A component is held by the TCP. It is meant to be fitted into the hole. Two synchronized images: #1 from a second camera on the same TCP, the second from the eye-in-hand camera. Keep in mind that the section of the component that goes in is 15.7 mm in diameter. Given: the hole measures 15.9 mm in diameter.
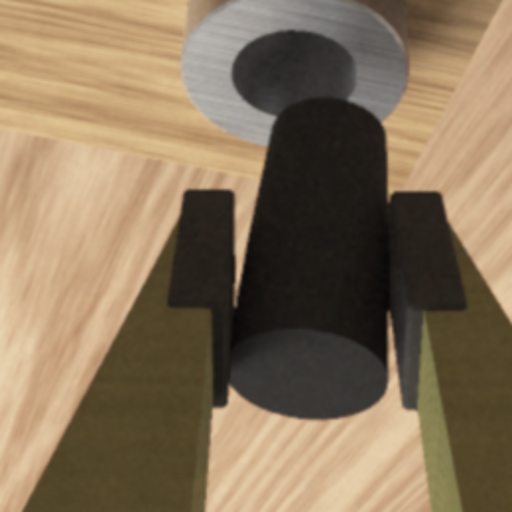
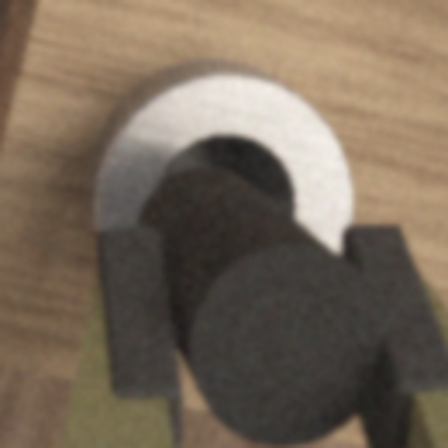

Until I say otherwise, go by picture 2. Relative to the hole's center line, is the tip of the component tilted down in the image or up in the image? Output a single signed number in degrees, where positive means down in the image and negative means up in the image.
-1

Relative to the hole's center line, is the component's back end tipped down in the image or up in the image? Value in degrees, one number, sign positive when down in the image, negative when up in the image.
1

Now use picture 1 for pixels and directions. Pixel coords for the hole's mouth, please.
[294, 75]

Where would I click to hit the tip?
[328, 138]

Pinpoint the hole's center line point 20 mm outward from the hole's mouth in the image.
[290, 201]

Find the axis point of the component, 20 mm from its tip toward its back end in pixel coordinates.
[315, 274]

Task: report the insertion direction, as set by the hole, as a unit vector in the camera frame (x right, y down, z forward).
[0.04, -0.71, 0.70]

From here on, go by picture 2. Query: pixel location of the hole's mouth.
[226, 205]

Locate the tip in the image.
[201, 233]

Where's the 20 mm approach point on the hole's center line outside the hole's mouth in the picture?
[261, 256]

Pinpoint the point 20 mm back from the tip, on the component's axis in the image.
[250, 296]

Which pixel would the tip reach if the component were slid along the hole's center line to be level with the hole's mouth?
[187, 208]

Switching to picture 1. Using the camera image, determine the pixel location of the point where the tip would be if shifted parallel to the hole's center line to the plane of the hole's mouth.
[328, 75]
